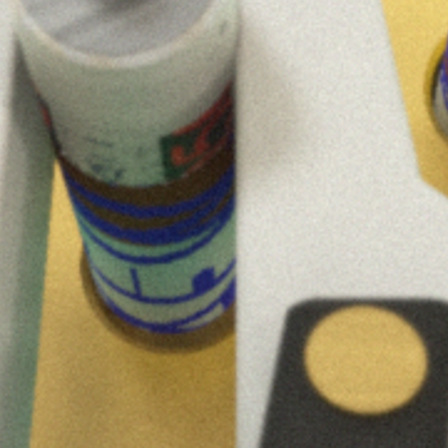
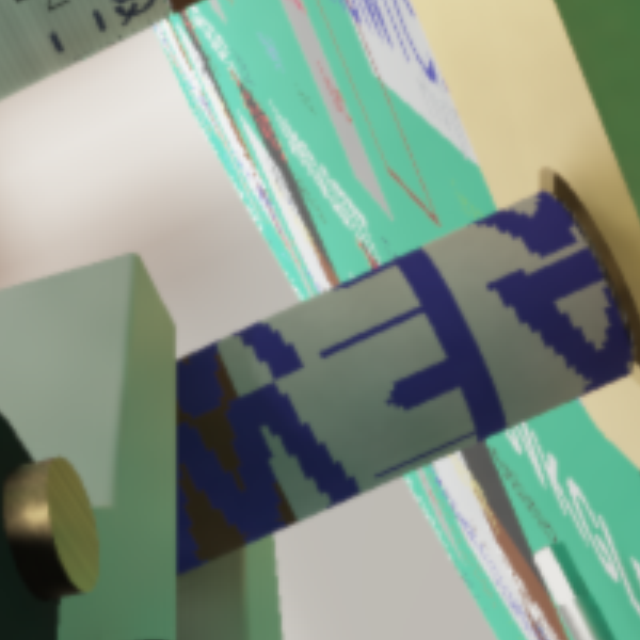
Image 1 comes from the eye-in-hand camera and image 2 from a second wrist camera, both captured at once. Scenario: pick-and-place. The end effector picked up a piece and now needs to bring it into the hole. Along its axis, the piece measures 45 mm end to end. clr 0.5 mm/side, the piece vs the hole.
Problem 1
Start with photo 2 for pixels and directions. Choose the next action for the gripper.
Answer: It's lined up and straight, so slide it straight in.
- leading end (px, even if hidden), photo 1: (169, 258)
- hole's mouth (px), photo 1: (172, 262)
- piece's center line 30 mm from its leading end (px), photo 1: (138, 82)
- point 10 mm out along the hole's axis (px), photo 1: (164, 214)
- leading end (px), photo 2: (590, 279)
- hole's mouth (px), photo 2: (595, 277)
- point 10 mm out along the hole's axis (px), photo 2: (413, 361)
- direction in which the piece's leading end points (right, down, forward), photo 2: [0.90, -0.42, -0.14]
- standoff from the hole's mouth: 0.2 mm
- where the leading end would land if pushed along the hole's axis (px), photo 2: (593, 278)
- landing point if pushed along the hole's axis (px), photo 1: (169, 259)
